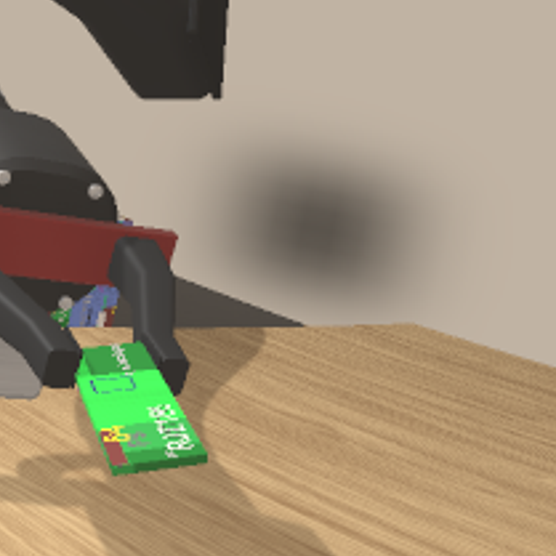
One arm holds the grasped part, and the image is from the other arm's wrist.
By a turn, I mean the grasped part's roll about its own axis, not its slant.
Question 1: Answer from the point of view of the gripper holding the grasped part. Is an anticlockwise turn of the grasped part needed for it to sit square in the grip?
Yes
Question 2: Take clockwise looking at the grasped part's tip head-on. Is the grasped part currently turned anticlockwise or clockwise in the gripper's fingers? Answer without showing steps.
Anticlockwise
